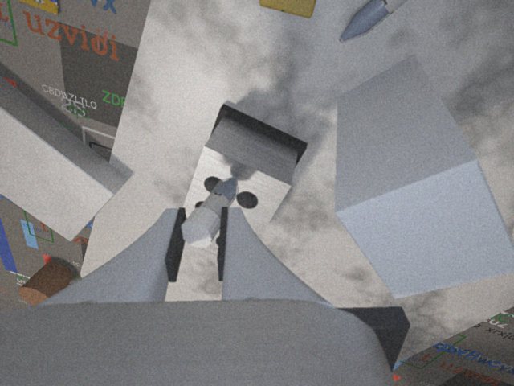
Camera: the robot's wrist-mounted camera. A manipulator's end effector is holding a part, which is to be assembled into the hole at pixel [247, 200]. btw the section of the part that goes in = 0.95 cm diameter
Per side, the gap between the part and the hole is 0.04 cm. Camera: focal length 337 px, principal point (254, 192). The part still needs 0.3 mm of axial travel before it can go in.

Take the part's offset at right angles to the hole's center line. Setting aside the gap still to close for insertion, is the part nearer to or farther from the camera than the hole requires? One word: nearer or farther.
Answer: nearer

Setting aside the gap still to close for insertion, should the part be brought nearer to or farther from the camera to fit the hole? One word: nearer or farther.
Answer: farther

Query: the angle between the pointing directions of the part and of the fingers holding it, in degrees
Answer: 19 deg

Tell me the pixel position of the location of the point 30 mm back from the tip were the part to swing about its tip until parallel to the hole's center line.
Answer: (214, 224)

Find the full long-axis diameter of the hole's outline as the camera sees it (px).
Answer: 23 px

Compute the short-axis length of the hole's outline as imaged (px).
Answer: 17 px

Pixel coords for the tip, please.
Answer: (235, 178)

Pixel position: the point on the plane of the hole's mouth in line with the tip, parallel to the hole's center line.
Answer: (235, 178)

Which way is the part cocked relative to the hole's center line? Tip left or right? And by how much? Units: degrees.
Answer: Right, 7 deg

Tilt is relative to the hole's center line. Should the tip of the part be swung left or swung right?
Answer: It should be swung left.

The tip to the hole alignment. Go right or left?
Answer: Right

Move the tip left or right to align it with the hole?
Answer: Right

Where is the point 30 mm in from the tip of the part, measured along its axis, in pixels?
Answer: (206, 219)
